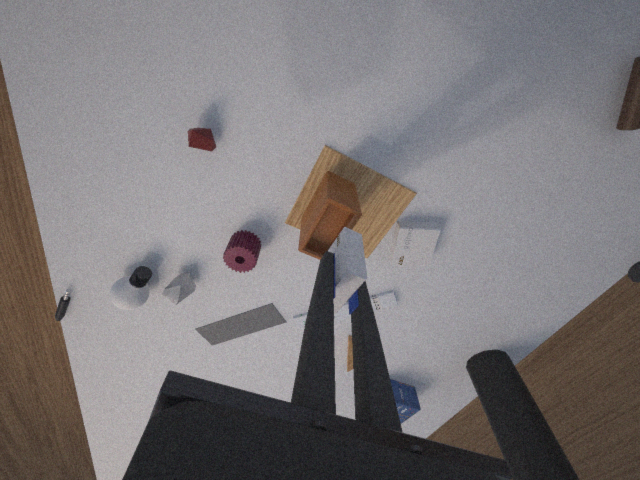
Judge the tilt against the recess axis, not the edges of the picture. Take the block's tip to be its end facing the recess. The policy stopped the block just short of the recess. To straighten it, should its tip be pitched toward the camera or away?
Its tip should be pitched away from the camera.
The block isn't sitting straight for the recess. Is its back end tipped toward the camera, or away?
Away
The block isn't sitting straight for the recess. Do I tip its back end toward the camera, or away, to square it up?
Toward
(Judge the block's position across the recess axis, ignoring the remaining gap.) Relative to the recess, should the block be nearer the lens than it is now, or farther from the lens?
Nearer
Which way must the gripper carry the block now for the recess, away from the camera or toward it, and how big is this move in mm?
Toward the camera, 1.4 mm.
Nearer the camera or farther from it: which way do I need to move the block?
Nearer the camera.
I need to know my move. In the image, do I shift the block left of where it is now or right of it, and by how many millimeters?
Left of it, 6.2 mm
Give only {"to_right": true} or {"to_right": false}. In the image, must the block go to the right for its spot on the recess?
{"to_right": false}
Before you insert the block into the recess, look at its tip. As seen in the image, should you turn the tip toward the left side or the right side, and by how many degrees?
The left side, 2 degrees
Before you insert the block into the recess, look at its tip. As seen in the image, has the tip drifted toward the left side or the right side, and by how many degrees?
The right side, 2 degrees
